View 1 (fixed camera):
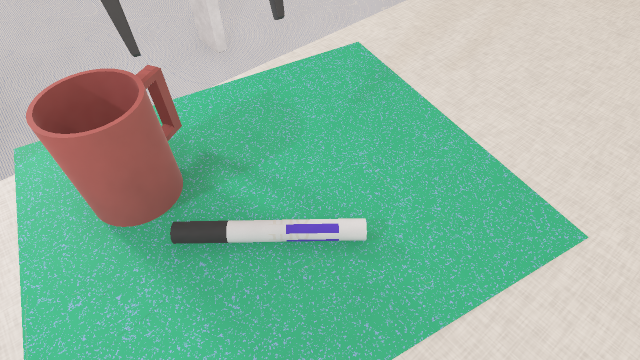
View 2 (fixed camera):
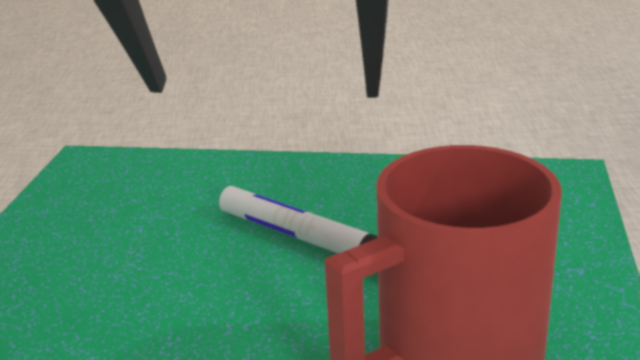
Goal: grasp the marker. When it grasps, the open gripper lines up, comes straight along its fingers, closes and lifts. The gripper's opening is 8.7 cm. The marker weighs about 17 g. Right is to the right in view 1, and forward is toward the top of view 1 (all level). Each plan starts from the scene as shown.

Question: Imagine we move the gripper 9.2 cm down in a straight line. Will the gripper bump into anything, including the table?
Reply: Yes

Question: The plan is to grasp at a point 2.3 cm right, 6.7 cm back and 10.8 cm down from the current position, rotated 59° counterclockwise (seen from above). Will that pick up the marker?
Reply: No

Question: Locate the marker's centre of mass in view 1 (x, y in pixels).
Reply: (269, 230)
